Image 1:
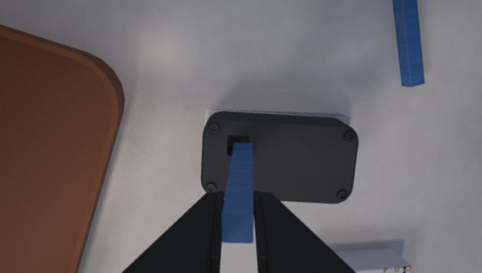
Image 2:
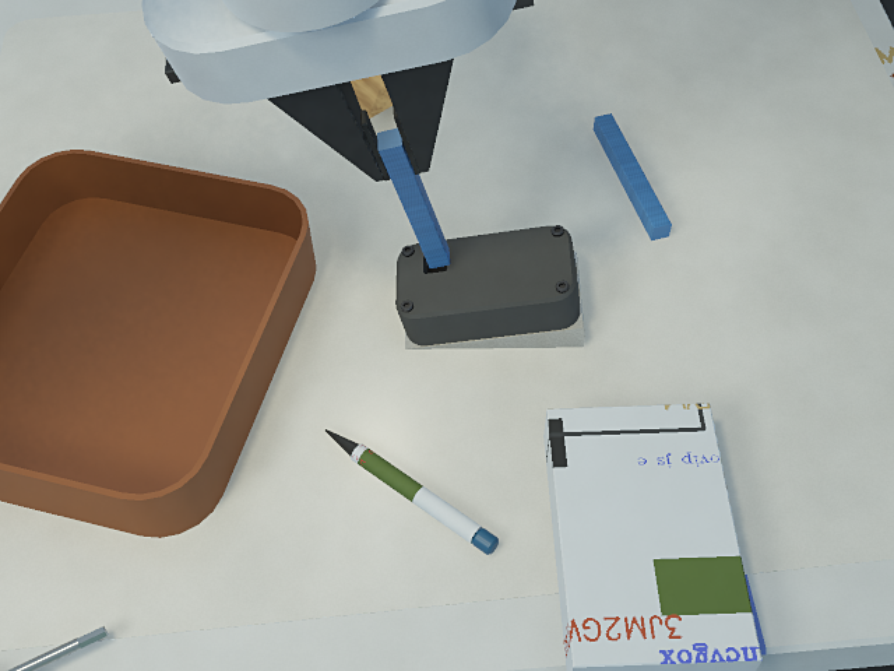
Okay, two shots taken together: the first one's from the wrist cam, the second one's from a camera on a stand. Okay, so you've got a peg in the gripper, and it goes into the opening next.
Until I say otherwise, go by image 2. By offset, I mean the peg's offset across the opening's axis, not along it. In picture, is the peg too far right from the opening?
Yes
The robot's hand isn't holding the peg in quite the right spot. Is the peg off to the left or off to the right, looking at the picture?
It's off to the right.
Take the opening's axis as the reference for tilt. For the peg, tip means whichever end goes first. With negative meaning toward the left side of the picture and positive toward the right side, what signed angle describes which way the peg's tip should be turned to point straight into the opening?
-3°
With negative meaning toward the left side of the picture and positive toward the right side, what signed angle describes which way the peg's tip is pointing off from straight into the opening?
+3°
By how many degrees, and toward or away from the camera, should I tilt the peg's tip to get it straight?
2 degrees, toward the camera.
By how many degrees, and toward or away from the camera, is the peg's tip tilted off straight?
2 degrees, away from the camera.
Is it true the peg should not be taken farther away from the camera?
No
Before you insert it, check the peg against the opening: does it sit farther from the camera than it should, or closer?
Closer
